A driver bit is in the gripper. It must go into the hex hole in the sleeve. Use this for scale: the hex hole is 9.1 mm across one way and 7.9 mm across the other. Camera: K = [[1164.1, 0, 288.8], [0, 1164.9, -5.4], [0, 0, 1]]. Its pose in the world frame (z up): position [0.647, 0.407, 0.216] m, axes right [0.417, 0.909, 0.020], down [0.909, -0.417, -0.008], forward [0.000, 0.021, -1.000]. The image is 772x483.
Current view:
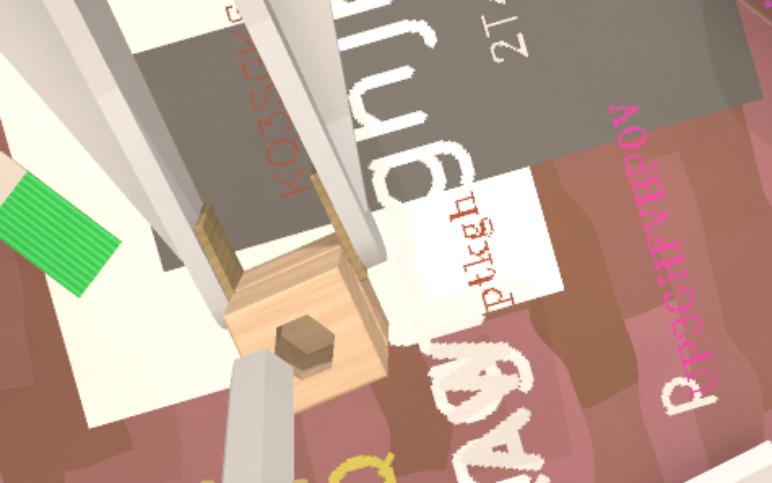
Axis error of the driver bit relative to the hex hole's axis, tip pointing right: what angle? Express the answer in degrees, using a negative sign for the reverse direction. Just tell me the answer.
-8
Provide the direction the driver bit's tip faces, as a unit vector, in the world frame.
[-0.21, 0.11, -0.97]
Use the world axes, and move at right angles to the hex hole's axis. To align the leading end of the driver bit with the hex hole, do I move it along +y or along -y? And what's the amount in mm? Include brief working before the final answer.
Move right ≈ 4.3 mm, along [0.64, 0.76, 0.10]
Move to the far side ≈ 0.1 mm, along [0.77, -0.64, -0.08]
y: 4.3 × 0.76 + 0.1 × -0.64 = 3.2 mm
Final answer: +y, 3.2 mm
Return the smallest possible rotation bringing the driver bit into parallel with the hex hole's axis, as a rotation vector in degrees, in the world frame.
[0, -12, -1]
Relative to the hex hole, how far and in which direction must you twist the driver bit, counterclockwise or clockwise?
Twist it 3° counterclockwise.
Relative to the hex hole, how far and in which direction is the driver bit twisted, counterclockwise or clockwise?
It's twisted 3° clockwise.
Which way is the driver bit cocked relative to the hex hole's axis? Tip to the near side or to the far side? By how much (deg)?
near side, 9°
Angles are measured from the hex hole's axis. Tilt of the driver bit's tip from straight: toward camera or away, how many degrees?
Toward, 9°
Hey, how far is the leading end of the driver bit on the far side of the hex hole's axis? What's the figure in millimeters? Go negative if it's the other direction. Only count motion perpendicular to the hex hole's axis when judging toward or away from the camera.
-0.1
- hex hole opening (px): (304, 347)
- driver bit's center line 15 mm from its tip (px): (258, 451)
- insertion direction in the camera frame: [0.09, -0.04, 0.99]
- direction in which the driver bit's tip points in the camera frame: [0.00, -0.23, 0.97]
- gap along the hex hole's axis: 14.4 mm
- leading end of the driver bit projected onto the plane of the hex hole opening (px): (273, 337)
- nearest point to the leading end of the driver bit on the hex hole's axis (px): (294, 387)
